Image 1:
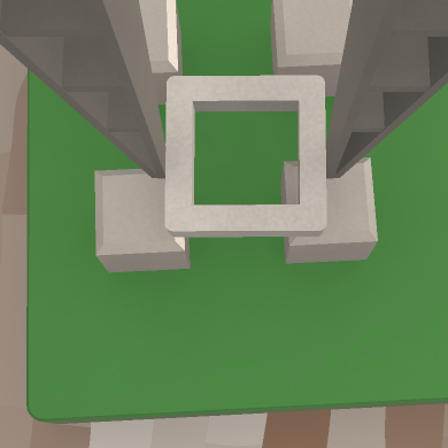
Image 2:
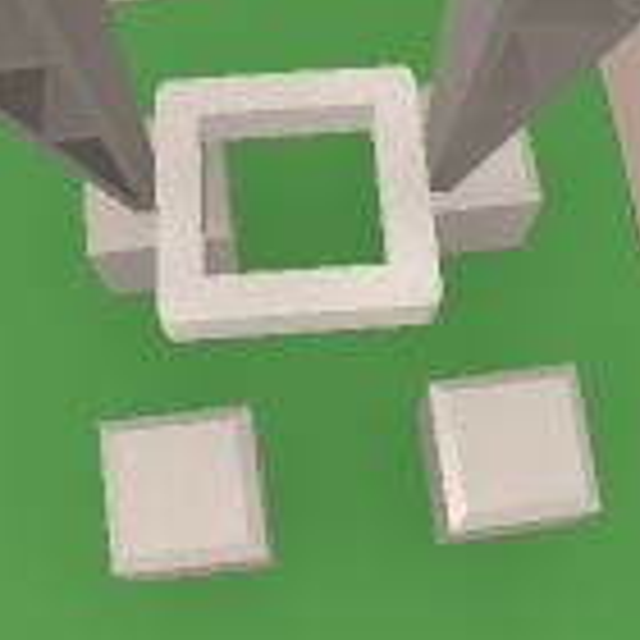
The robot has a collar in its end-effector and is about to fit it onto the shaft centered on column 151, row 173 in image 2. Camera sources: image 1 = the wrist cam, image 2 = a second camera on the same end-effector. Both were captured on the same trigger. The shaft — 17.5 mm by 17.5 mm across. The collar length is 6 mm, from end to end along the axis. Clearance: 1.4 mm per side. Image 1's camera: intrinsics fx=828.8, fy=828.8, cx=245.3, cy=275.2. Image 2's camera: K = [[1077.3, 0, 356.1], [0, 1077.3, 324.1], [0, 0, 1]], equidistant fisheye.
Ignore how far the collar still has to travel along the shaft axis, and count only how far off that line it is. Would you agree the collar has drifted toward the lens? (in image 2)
Yes
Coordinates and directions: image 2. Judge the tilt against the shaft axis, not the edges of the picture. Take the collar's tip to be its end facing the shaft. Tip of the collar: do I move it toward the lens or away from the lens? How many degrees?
Away from the lens, 4°
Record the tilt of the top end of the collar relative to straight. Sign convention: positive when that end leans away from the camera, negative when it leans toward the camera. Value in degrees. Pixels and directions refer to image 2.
4°
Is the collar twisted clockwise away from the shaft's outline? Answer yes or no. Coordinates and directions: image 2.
Yes
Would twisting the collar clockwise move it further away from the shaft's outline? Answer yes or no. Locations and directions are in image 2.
Yes
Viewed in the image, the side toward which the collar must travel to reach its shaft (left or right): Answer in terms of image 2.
Left
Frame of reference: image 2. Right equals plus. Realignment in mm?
-15 mm
